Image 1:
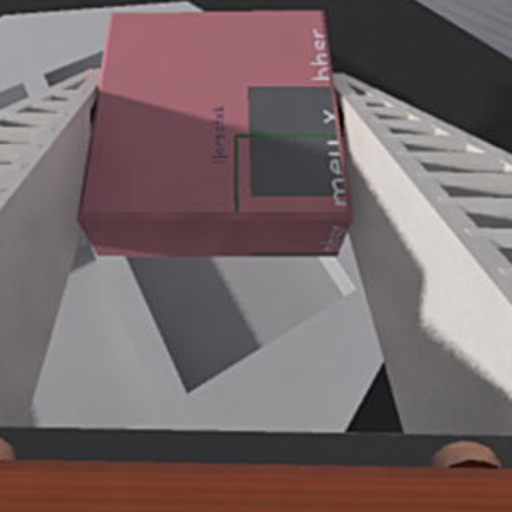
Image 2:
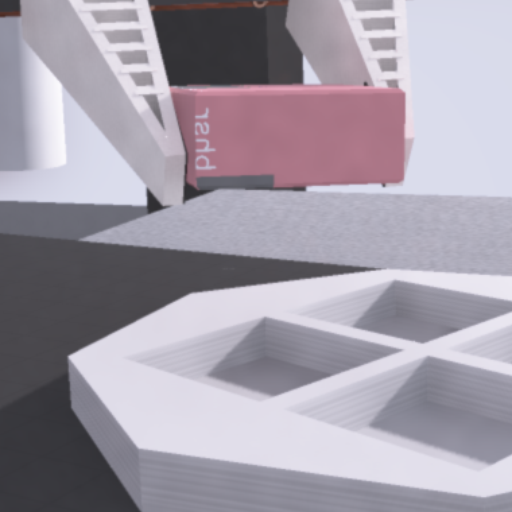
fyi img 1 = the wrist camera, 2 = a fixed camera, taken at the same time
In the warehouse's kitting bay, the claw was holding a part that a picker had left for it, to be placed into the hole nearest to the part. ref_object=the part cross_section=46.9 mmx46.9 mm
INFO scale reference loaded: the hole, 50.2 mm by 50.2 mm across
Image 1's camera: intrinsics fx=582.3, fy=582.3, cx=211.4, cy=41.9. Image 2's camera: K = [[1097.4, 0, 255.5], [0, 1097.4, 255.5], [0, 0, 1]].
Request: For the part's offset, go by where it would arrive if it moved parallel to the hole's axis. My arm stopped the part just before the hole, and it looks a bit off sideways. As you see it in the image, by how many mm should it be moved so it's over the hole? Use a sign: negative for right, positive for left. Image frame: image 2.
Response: +4 mm
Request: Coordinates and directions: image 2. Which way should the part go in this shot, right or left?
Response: It should go left.
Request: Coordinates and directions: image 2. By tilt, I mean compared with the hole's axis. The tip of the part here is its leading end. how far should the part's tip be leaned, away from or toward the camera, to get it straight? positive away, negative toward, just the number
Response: +2°
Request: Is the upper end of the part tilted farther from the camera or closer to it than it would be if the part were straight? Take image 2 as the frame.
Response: farther
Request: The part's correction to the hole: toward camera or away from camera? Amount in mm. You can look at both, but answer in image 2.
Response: Away from camera, 5 mm.
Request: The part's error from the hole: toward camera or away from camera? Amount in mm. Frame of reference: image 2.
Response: Toward camera, 5 mm.
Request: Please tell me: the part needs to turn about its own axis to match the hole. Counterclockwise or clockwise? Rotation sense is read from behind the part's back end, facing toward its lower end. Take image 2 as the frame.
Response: counterclockwise
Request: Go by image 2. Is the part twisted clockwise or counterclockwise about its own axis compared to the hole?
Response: clockwise
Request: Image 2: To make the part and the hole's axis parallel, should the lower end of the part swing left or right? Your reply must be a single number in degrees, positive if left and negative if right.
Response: -2
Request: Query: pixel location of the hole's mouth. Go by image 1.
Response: (226, 251)
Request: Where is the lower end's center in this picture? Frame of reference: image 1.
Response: (217, 150)
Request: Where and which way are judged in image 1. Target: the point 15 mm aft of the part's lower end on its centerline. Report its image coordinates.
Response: (215, 115)
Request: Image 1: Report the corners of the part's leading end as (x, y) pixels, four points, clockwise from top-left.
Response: (127, 69), (310, 67), (331, 253), (103, 253)
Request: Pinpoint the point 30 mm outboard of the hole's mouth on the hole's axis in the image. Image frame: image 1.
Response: (229, 205)
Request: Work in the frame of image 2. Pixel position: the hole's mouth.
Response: (262, 353)
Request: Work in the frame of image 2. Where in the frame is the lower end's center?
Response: (274, 176)
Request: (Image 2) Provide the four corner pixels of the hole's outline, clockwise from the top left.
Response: (121, 357), (265, 316), (405, 350), (259, 401)
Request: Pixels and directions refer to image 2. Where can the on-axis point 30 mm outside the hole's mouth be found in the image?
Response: (258, 236)
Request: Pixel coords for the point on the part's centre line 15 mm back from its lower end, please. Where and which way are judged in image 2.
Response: (274, 112)
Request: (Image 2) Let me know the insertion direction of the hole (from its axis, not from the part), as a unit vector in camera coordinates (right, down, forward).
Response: [0.03, 0.98, 0.21]
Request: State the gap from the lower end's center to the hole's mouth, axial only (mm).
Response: 45 mm
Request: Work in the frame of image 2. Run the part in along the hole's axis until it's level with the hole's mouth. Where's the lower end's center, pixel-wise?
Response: (280, 359)
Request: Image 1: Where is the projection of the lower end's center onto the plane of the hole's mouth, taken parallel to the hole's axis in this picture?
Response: (216, 230)
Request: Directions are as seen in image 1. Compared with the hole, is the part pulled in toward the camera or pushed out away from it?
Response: Pushed out
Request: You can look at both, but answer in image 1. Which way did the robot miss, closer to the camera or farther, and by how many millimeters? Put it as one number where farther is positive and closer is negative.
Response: +6 mm
